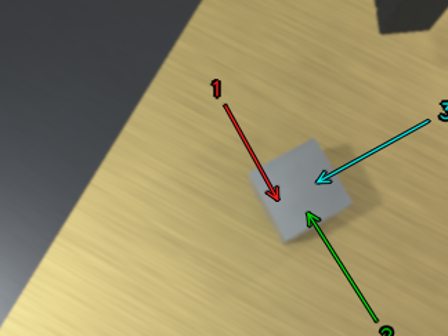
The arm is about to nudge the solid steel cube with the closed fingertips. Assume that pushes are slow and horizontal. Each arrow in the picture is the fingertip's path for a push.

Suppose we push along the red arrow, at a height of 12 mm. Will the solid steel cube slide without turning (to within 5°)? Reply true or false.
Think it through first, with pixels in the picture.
The push goes from [225, 105] to [277, 199].
In the picture, it goes mostly down.
The center of mass is at [298, 193].
The push's line passes left of the center of mass.
Pushing down, left of the center of mass, turns it counterclockwise.
Answer: false
